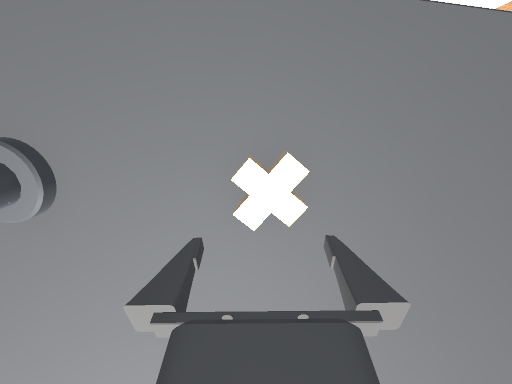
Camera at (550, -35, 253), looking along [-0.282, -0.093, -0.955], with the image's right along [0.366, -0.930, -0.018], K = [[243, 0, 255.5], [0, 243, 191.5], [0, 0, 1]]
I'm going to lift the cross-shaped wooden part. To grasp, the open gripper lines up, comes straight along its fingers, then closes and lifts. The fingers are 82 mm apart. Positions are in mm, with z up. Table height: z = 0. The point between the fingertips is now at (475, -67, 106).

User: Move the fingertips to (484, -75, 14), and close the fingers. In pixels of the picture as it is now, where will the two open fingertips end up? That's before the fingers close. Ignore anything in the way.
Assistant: (233, 194) and (312, 192)

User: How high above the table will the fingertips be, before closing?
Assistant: 14 mm

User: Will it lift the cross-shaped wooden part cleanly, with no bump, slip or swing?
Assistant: Yes

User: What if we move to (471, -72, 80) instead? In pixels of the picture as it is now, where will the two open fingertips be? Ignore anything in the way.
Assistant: (215, 232) and (319, 231)

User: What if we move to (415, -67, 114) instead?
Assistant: (174, 318) and (288, 317)

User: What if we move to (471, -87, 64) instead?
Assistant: (235, 230) and (331, 228)

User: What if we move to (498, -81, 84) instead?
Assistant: (236, 209) and (347, 207)

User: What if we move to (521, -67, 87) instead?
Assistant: (228, 176) and (346, 173)

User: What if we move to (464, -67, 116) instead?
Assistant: (194, 264) and (320, 262)

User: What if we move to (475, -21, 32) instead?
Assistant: (174, 188) and (260, 186)

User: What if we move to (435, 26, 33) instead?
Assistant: (117, 208) and (200, 206)
